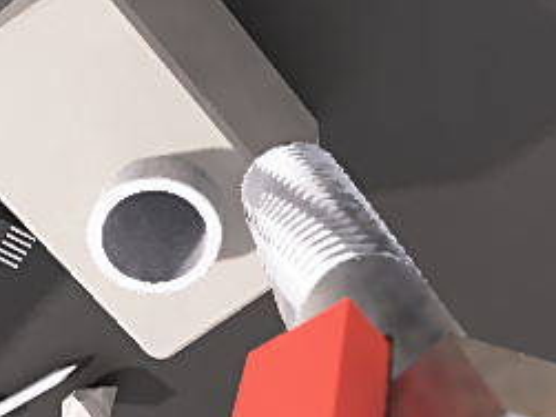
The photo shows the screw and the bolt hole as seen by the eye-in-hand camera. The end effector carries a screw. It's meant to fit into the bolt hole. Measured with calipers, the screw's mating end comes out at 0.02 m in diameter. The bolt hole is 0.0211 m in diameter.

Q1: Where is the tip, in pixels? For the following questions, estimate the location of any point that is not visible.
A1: [292, 190]
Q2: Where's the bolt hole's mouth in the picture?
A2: [154, 237]
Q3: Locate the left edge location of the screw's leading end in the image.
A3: [244, 186]
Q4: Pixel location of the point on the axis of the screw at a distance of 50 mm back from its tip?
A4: [353, 301]
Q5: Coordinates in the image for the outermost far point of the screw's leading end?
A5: [285, 235]
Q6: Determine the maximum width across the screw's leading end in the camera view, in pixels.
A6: 98 px
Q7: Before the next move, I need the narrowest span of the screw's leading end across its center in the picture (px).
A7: 89 px
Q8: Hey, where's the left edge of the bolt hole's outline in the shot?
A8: [101, 230]
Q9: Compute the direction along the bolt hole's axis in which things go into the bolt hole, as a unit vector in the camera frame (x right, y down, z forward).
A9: [-0.13, -0.28, 0.95]
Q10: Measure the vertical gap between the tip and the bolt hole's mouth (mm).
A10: 12.2 mm
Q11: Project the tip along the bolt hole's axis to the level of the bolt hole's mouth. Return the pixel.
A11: [292, 163]
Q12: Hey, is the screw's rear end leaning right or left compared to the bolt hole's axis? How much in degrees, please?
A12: Right, 9°
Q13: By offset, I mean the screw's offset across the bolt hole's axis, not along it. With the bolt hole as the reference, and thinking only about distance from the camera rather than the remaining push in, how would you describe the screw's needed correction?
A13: Further from the camera
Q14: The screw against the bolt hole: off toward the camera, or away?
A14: toward the camera
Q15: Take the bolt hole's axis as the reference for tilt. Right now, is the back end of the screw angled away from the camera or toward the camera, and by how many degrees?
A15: Toward the camera, 9 degrees
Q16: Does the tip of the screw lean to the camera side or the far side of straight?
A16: It leans to the far side, by 9°.
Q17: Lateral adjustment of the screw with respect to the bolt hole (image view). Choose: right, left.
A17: Left
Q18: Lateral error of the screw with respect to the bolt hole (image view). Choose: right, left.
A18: Right
